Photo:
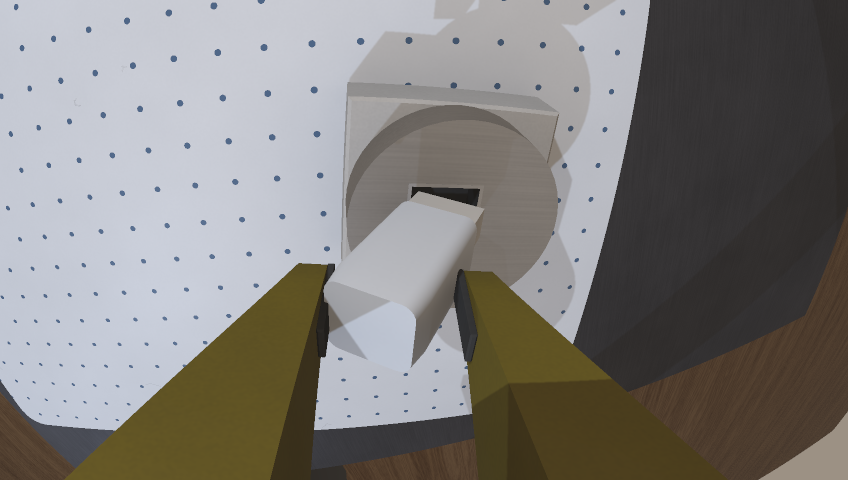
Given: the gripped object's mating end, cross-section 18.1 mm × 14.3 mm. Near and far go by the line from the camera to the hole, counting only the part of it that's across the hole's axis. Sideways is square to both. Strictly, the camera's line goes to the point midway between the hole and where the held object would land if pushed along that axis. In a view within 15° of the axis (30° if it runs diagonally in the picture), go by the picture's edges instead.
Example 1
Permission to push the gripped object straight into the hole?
Not yet. Swing the gripped object's rear end 28° to the right and 15° further from the camera, pivoting on its tip. Then slide it straight in.
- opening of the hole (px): x=443, y=212
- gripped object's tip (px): x=448, y=223
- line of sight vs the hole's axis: 32°
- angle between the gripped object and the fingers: 25°
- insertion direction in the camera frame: [-0.17, -0.53, 0.83]
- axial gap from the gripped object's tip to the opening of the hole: 6.3 mm
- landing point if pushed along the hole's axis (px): x=443, y=211
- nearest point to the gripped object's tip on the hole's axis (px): x=447, y=223
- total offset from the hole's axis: 0.1 mm
